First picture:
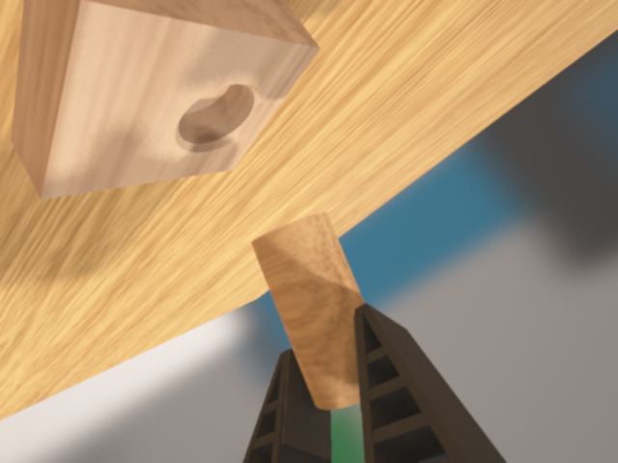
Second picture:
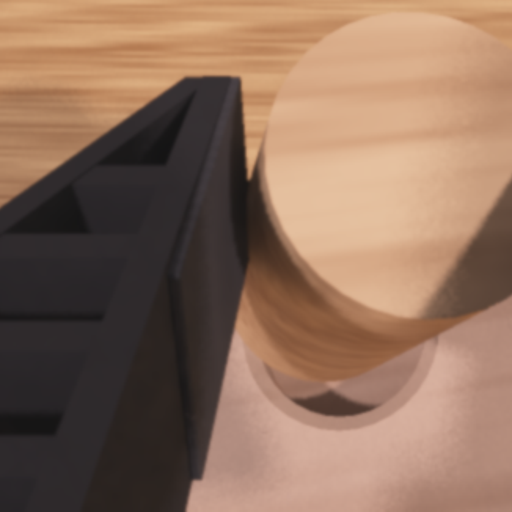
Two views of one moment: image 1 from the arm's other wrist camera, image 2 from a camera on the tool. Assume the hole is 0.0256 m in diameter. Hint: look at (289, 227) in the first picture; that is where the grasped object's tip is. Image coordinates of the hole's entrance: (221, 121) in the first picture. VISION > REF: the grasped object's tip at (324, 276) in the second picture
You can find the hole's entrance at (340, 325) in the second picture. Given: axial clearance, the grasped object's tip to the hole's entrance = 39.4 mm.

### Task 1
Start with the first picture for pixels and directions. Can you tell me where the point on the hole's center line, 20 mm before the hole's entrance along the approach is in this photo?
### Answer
(254, 173)

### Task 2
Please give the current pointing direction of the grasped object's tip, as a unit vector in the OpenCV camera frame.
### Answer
[-0.38, -0.92, 0.07]

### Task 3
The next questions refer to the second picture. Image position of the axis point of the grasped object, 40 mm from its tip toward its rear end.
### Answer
(401, 183)

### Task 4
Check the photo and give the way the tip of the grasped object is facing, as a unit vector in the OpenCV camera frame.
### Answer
[-0.22, 0.39, 0.89]

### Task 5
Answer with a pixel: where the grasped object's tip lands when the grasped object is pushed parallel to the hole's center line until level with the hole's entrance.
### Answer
(341, 325)

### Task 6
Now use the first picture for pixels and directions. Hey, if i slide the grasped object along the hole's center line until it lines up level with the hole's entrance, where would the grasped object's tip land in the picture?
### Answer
(220, 121)

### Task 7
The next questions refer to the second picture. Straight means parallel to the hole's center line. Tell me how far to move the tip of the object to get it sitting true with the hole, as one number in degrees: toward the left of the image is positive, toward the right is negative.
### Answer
-12°

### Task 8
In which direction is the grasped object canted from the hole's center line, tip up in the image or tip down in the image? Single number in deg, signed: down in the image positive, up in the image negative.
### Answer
0
